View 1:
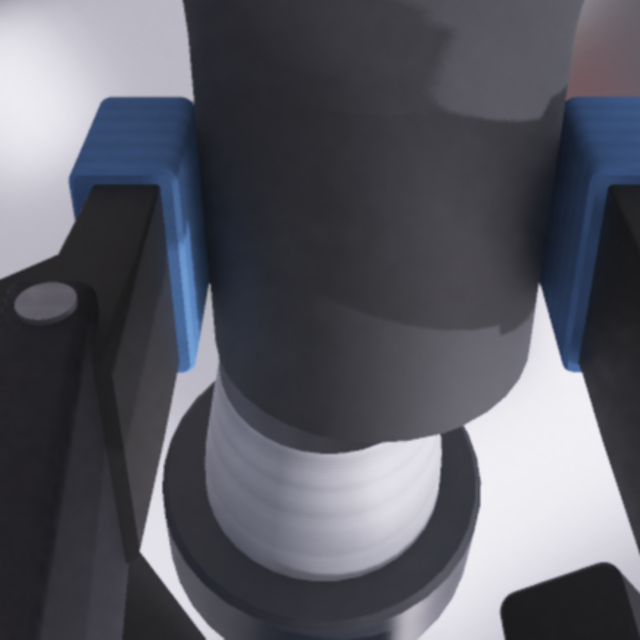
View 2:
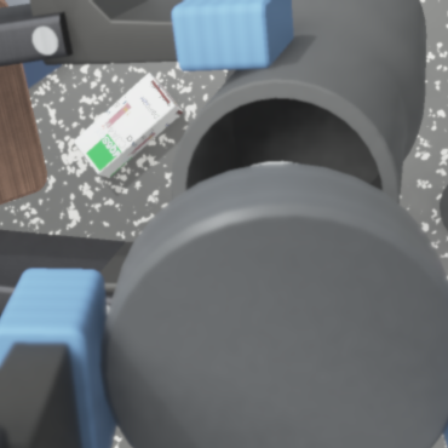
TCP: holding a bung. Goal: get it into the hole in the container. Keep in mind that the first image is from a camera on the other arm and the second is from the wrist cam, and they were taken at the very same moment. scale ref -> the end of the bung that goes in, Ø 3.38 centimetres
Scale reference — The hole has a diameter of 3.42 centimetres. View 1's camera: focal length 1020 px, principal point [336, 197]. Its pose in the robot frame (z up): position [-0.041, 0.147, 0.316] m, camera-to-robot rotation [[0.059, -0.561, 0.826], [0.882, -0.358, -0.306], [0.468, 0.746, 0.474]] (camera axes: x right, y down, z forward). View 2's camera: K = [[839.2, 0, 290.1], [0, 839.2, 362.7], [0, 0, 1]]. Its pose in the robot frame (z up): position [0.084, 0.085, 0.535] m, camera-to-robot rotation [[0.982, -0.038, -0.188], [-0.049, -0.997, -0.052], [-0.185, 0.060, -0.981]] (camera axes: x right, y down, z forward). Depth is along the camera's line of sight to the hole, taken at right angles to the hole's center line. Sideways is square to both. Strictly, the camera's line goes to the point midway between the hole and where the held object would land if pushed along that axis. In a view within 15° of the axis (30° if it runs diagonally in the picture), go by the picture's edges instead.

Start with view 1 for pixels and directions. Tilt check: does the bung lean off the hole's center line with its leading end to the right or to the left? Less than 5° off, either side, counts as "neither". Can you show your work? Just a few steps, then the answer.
Leading end at [327, 359]
30 mm back along its center line: [322, 480]
If it were straight, that would be at [328, 510]
The difference has a component of 7.7 px to the left
At about 6.75 px/mm, that's 7.7 / 6.75 = 1.1 mm
Its tail end leans asin(1.1 / 30) = 2° that way, so its leading end points to the right
=> neither
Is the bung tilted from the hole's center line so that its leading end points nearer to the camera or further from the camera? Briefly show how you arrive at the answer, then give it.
Leading end at [327, 359]
30 mm back along its center line: [322, 480]
If it were straight, that would be at [328, 510]
The difference has a component of 27.9 px further from the camera
At about 5.44 px/mm, that's 27.9 / 5.44 = 5.1 mm
Its tail end leans asin(5.1 / 30) = 10° that way, so its leading end points nearer to the camera
=> Nearer
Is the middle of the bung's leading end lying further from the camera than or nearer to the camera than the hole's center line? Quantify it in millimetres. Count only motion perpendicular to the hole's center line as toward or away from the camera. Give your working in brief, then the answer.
View 1: leading end at [327, 359], hole at [372, 326]
View 2: leading end at [278, 241], hole at [283, 199]
Let g be the gap along the axis, d the offset away from view 1's camera, and s the offset to the right in view 1
s ≈ -5.7 mm
In view 1 it looks 4.4 mm out along the axis: 0.75 g - 0.66 d - 0.02 s = 4.4
In view 2 it looks 2.0 mm across the axis (right is positive): 0.89 d - 0.45 s = 2.0
Solving: g = 5.2 mm, d = -0.6 mm
=> 0.6 mm nearer
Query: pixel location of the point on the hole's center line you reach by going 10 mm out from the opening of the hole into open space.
[370, 383]
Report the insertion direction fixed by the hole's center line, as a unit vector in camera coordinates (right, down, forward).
[0.00, -0.83, -0.56]
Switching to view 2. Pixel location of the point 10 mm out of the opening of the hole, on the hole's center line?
[274, 221]
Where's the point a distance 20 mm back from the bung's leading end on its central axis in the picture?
[281, 298]
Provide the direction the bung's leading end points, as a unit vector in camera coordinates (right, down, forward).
[-0.03, -0.54, 0.84]
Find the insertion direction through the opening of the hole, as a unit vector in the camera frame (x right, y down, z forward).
[0.14, -0.52, 0.84]
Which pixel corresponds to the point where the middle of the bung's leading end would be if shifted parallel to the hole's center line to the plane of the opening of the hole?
[283, 230]
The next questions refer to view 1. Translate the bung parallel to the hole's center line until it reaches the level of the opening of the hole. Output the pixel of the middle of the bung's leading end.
[327, 328]
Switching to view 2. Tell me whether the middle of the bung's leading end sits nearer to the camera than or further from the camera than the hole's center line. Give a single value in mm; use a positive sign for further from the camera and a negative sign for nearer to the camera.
5.3
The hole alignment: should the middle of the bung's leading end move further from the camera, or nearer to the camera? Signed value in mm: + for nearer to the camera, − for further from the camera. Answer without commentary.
5.3
